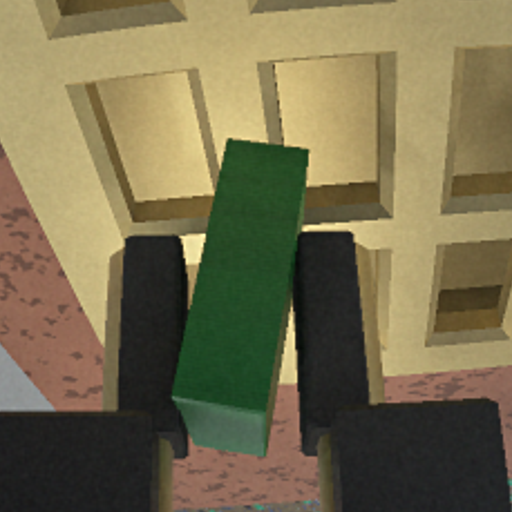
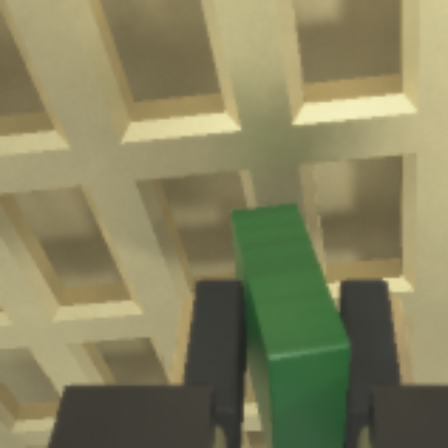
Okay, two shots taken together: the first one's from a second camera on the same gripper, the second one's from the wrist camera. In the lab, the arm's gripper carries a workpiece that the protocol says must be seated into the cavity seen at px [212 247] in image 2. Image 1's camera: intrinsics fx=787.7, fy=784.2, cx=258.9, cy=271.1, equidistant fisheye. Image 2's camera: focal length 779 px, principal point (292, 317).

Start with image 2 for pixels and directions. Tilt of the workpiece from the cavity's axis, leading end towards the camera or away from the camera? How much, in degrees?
14 deg away
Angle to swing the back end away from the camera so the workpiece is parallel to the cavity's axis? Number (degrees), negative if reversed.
14
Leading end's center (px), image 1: (268, 192)
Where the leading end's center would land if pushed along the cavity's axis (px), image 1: (267, 156)
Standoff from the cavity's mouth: 0.74 cm
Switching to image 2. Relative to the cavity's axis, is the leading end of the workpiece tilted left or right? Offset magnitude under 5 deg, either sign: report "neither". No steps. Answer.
Left
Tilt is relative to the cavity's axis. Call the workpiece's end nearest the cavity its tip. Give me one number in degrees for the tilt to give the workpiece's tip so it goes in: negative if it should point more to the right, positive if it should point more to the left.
-9°
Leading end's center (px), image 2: (266, 272)
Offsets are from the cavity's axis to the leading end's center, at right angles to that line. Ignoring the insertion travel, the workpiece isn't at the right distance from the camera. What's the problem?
It's too close to the camera.
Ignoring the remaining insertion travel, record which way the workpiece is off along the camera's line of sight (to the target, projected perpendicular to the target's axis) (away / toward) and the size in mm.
Toward, 2.3 mm
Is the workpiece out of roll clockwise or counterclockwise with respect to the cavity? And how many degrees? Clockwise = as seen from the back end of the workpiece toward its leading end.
7 deg clockwise
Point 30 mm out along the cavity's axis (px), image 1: (350, 319)
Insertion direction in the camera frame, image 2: [-0.02, -0.80, 0.60]
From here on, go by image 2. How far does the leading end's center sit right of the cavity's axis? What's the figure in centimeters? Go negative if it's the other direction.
0.94
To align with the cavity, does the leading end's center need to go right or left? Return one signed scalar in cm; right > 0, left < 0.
-0.94
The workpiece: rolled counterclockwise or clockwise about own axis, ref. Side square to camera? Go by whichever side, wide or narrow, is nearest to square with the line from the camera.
Clockwise
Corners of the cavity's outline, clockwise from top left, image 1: (273, 71), (382, 63), (381, 211), (291, 218)
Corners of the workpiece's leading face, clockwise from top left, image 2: (229, 209), (295, 201), (298, 327), (240, 335)
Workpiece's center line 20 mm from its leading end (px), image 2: (289, 351)
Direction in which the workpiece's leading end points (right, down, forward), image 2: [-0.20, -0.63, 0.75]
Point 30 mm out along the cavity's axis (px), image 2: (204, 393)
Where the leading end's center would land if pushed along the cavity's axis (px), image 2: (266, 240)
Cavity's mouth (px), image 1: (332, 148)
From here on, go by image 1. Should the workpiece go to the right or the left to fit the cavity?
It should go to the right.
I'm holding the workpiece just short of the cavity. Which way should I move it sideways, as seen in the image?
Right.
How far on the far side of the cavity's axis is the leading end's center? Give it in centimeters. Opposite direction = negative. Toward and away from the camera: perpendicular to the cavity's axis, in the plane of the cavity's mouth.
0.07
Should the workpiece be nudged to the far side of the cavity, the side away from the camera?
No
